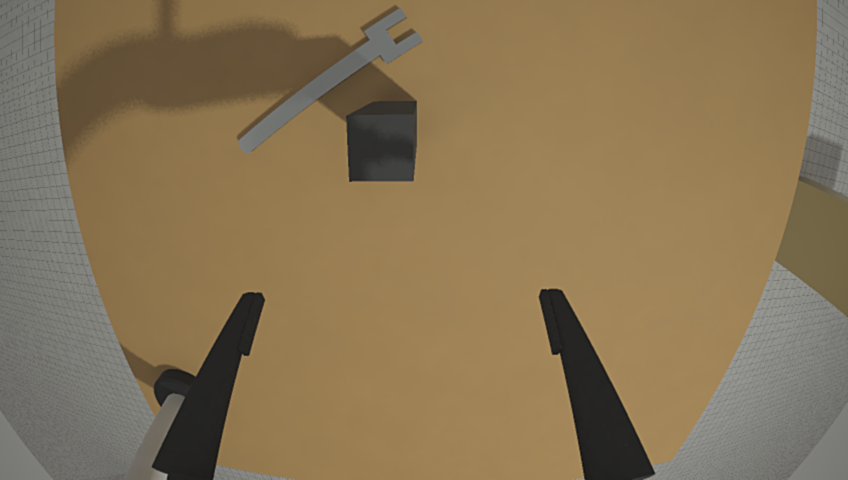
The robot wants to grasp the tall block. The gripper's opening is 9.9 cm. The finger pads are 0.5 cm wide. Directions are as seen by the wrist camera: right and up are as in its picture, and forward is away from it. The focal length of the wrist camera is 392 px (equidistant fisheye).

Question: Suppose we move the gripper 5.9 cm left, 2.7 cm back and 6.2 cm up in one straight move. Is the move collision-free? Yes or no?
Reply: Yes
